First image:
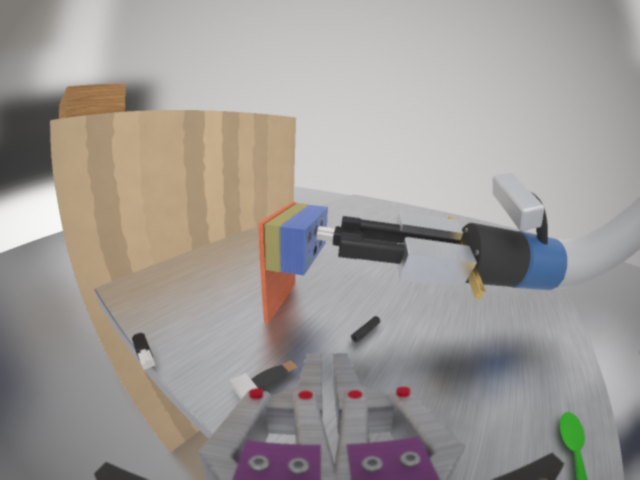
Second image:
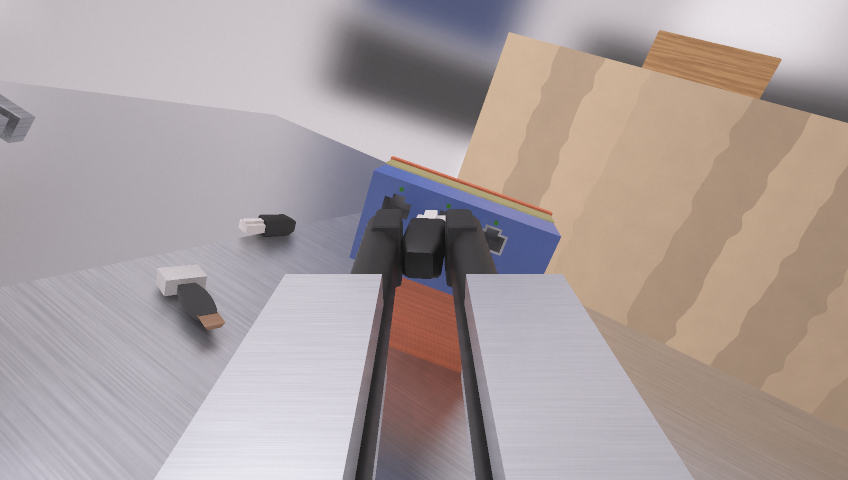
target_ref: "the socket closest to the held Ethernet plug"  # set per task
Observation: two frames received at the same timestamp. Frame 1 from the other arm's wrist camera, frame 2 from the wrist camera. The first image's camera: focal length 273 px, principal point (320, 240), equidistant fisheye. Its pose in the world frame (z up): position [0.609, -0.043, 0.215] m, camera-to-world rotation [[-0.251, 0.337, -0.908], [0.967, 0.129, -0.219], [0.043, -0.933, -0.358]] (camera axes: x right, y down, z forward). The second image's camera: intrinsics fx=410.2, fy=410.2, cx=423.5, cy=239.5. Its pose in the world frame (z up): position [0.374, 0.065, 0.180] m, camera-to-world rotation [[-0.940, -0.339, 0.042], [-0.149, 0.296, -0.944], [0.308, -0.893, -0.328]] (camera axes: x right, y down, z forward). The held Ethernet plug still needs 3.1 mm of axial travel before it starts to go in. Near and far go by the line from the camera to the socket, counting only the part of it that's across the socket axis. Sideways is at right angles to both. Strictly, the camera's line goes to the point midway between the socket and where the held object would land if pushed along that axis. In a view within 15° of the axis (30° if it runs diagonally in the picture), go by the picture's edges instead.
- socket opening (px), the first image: (315, 231)
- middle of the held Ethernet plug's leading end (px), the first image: (317, 232)
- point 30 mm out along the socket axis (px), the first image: (347, 235)
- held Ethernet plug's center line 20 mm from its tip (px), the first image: (339, 236)
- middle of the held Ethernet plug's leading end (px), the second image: (431, 222)
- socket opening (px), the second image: (442, 224)
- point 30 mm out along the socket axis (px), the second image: (433, 246)
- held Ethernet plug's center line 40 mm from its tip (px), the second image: (419, 262)
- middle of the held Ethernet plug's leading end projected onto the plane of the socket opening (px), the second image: (432, 220)
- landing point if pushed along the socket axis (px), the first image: (314, 232)

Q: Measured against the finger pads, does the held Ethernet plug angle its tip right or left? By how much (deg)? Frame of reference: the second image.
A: right, 6.6 degrees

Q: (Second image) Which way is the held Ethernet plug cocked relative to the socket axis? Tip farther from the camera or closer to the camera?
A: closer

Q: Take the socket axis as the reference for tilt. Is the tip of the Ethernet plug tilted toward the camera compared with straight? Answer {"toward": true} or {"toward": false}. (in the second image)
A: {"toward": true}

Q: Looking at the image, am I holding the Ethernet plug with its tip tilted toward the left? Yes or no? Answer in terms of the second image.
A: Yes

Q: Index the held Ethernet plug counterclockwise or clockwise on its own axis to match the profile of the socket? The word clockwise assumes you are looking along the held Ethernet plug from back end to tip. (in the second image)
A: clockwise

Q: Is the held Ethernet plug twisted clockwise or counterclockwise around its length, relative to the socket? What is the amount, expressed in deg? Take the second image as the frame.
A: counterclockwise, 17.4 degrees

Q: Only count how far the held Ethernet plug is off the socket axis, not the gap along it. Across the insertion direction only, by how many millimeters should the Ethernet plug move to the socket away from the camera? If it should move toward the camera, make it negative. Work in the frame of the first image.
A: +4 mm

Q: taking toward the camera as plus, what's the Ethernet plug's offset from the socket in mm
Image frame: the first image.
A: +4 mm

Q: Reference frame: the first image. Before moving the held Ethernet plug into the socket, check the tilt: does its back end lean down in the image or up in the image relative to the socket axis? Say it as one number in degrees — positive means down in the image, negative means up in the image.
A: 2.4

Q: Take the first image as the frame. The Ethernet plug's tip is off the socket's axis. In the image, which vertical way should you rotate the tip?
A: Down
